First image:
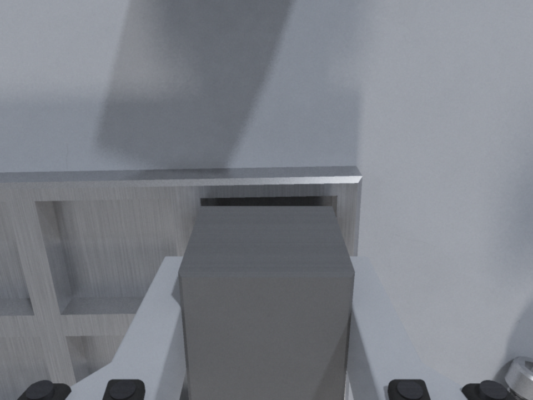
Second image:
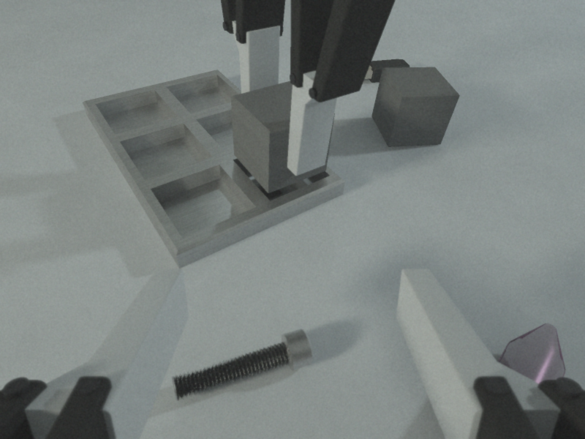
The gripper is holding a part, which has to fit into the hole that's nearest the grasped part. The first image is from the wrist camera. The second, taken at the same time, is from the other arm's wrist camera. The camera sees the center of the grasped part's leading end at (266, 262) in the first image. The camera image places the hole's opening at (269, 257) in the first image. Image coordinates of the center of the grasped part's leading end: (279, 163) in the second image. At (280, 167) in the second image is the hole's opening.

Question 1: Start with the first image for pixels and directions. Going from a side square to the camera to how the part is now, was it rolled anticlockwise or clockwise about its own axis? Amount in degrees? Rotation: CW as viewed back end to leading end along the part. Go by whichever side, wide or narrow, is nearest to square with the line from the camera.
0°
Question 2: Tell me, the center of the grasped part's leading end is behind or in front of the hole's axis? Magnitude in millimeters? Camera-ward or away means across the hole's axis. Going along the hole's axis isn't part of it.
0 mm
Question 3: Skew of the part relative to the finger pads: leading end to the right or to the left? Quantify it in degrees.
0°
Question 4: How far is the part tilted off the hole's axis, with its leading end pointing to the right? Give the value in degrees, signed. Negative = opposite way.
0
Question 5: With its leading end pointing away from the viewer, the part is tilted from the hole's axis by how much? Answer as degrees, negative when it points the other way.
0
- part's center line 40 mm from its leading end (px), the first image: (266, 340)
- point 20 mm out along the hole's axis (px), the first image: (270, 290)
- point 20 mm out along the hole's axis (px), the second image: (282, 141)
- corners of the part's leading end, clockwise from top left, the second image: (236, 156), (288, 138), (323, 171), (268, 193)
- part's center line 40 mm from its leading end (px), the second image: (282, 106)
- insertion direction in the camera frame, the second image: [-0.06, 0.69, 0.72]
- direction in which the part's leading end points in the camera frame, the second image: [-0.06, 0.69, 0.72]
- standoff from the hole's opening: 2 mm
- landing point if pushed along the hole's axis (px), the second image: (279, 166)
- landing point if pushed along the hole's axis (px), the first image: (266, 258)
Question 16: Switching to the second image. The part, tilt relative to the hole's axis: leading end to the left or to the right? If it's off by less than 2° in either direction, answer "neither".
neither
